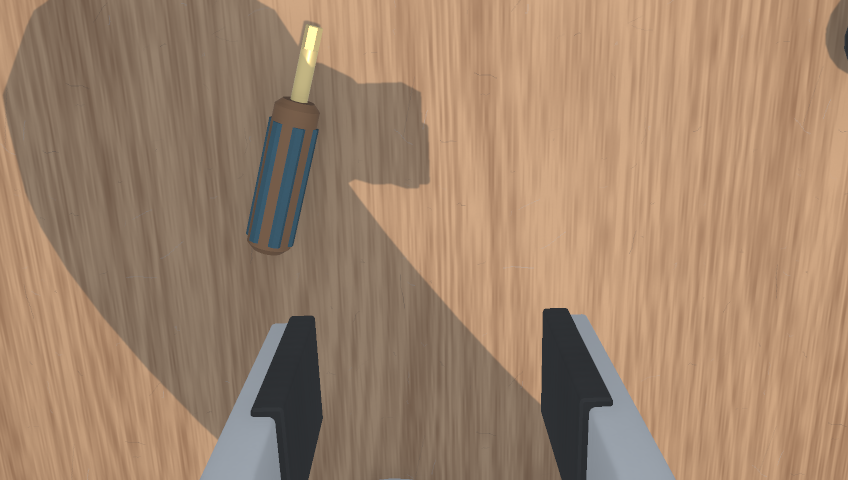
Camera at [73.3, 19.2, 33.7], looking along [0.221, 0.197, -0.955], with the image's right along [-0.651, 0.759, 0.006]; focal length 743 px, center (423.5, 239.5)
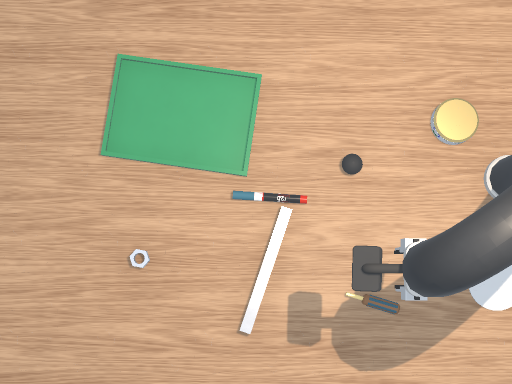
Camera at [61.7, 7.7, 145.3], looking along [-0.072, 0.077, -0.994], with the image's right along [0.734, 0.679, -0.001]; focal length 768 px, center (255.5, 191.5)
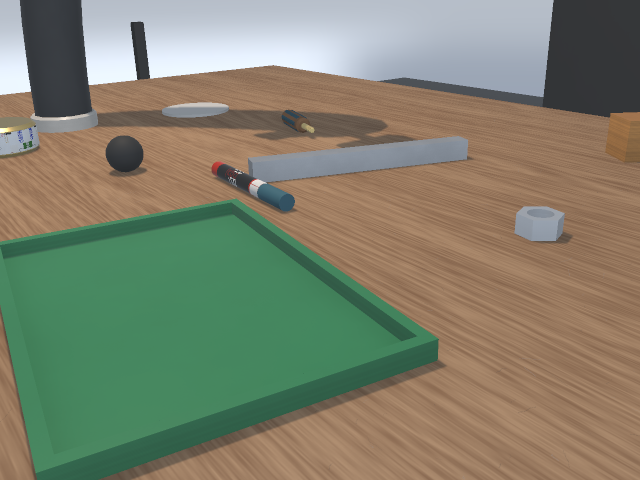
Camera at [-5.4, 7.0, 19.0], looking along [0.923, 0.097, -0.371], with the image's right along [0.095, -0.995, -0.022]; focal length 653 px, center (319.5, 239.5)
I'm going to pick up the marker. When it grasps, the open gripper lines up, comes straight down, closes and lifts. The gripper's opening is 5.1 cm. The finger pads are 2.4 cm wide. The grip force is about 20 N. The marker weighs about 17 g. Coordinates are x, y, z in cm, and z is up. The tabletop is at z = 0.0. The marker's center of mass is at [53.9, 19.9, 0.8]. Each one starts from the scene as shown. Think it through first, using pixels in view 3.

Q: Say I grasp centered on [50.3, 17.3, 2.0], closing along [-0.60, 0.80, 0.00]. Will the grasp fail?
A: Open fingertips: [243, 188] and [294, 179]
Their height above the table: 2.0 cm
Way in: clear.
Between the pads: nothing. They close 0.4 cm short of it.
Answer: Yes.

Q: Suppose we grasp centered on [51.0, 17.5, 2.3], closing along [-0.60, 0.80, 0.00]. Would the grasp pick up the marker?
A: Open fingertips: [243, 183] and [293, 174]
Their height above the table: 2.3 cm
Way in: clear.
Between the pads: nothing. They close 0.6 cm short of it.
Answer: No.

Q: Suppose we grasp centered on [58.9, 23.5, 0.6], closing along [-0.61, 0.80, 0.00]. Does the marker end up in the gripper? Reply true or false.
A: Open fingertips: [202, 176] and [247, 168]
Their height above the table: 0.6 cm
Way in: clear.
The fingers overlap it by 1.1 cm from their tips.
Width at the pads: 1.5 cm
Once gripped, the pads press on it head-on.
Weight: about 17 g
Center of mass: [249, 184], 6.2 cm horizontally from the middle of where it's gripped
The pads can hold that.
Answer: true

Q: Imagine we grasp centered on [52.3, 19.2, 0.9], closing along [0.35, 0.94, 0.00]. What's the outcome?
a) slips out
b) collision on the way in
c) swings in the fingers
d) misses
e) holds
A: Open fingertips: [230, 185] and [276, 191]
Their height above the table: 0.9 cm
Way in: a finger hits the marker at [272, 187].
Answer: b
